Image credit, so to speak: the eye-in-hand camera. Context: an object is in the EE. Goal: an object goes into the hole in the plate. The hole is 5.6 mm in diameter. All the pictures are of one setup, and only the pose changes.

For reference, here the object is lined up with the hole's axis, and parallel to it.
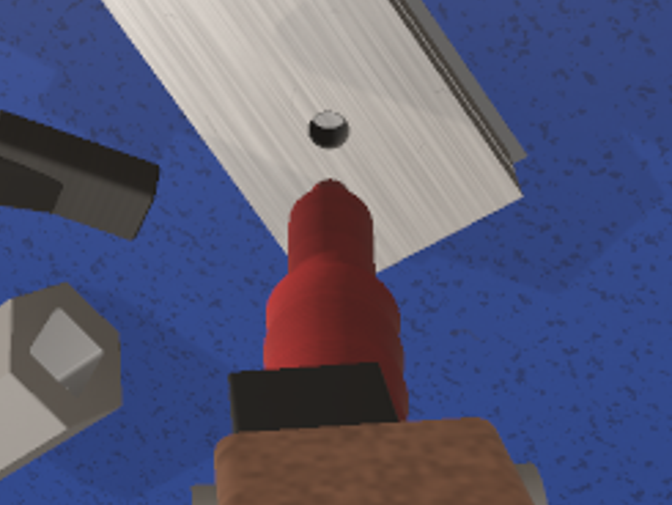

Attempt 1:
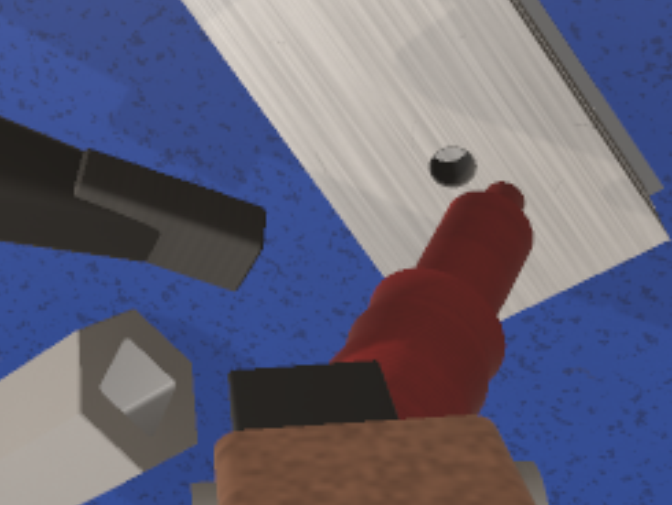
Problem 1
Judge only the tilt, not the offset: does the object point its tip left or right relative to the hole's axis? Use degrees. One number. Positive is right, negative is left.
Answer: +21
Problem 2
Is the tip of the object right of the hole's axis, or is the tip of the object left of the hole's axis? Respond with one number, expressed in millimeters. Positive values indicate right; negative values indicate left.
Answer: +5.5

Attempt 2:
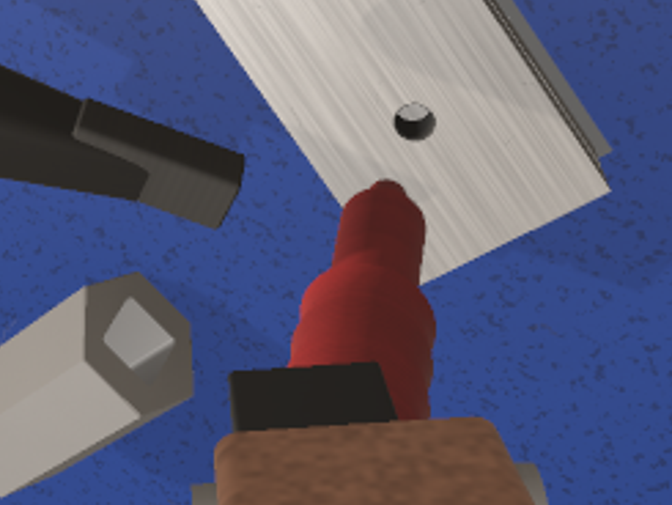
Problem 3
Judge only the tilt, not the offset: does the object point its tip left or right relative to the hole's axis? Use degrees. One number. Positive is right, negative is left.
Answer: +6
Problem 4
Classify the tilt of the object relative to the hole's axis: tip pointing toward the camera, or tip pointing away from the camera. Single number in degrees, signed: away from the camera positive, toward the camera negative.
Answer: 0
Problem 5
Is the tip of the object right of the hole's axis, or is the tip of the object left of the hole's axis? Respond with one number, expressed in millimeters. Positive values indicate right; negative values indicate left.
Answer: -4.3

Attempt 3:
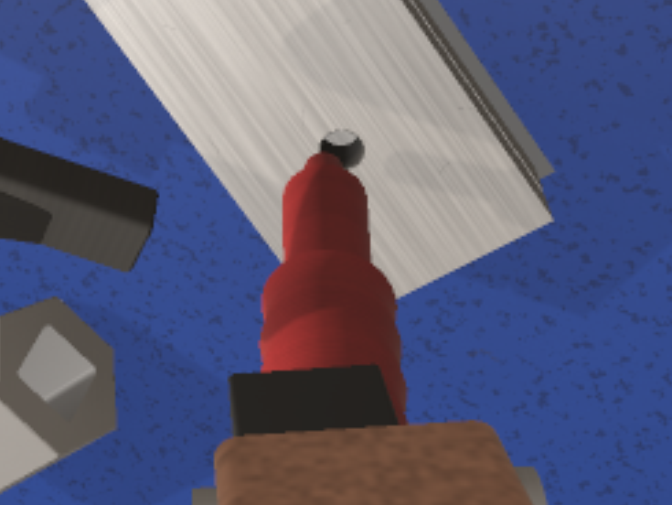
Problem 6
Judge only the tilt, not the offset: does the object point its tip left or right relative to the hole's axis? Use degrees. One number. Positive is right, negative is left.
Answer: 0
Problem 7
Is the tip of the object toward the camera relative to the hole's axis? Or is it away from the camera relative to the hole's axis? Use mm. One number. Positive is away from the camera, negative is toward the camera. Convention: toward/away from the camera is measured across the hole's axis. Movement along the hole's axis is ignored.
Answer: +0.1
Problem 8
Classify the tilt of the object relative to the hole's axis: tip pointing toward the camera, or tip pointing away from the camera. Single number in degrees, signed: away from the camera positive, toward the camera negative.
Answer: -2
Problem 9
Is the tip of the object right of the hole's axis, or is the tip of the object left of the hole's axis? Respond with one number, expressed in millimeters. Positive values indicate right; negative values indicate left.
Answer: -2.5

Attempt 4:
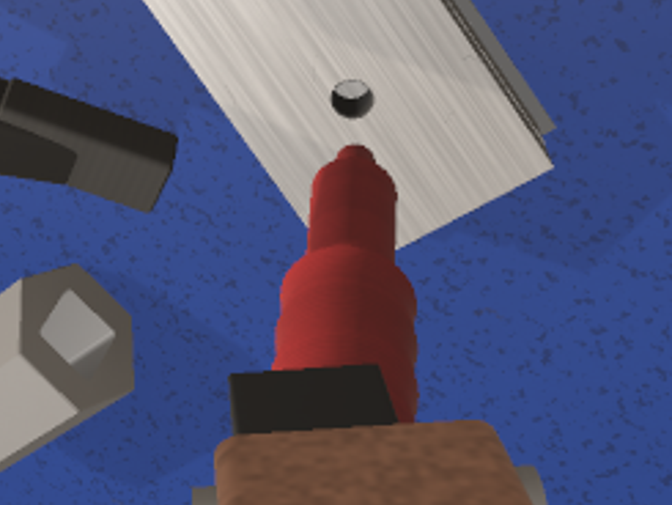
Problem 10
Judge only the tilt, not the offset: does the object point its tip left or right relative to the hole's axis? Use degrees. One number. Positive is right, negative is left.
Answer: +4
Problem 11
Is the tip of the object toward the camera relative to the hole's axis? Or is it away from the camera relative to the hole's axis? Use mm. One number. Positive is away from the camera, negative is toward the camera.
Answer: +1.4
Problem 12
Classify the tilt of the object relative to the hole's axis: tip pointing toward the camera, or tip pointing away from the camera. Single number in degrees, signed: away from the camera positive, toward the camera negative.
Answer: -5

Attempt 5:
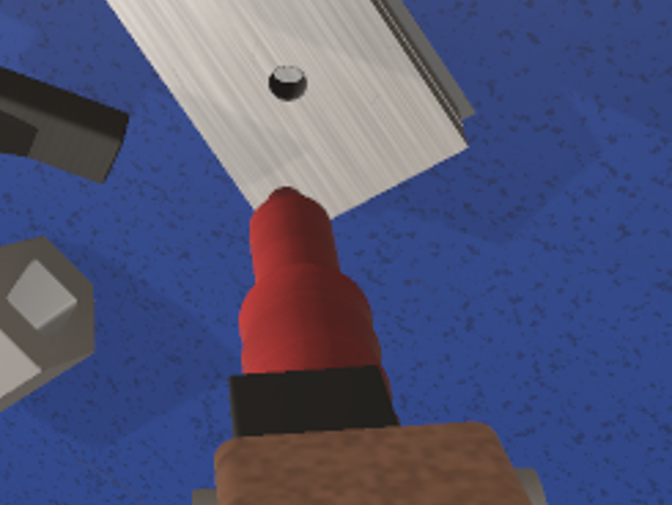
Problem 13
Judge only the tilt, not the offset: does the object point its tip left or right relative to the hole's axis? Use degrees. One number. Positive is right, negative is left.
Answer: -6
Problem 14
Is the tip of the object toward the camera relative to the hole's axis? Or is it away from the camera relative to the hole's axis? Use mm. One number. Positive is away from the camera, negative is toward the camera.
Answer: +3.2
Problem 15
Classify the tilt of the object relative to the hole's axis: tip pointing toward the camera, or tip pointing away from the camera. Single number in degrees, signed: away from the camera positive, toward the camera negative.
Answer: +2
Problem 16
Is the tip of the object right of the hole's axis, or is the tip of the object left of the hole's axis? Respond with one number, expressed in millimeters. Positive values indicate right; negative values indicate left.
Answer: +0.6

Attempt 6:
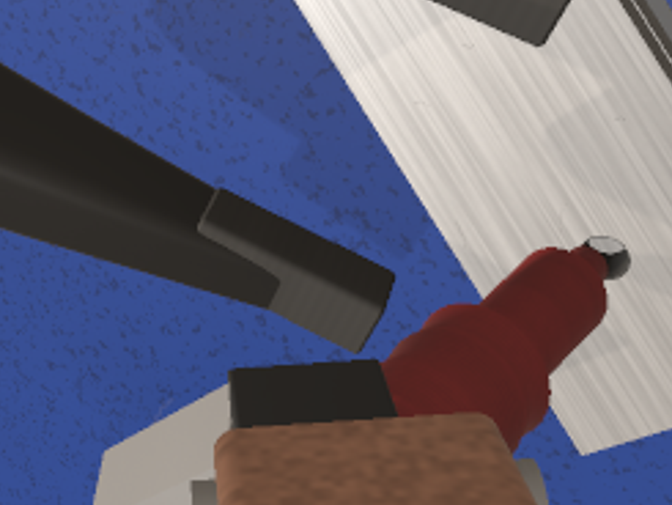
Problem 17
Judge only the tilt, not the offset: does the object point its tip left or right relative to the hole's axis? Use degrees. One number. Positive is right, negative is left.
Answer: +17
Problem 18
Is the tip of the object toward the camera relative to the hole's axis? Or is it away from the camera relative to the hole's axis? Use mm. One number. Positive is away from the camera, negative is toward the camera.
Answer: -0.6
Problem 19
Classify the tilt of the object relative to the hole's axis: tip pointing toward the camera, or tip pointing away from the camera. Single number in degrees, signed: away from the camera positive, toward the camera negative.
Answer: +1
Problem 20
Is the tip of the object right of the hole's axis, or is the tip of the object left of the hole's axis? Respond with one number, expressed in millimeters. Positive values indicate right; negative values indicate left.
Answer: -1.8

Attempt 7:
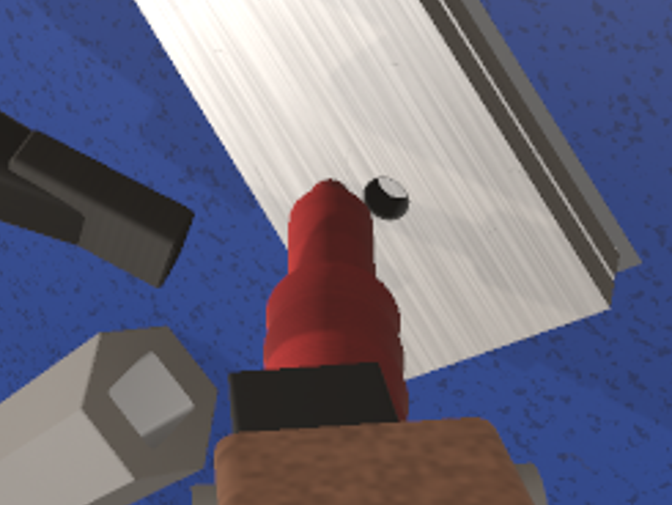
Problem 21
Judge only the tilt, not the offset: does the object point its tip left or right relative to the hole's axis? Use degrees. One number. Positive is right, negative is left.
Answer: -16
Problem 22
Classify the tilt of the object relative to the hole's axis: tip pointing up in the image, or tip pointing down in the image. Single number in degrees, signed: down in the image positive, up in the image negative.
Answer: -2
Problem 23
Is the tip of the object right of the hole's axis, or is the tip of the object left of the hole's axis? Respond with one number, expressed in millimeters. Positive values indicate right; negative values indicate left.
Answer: -7.4
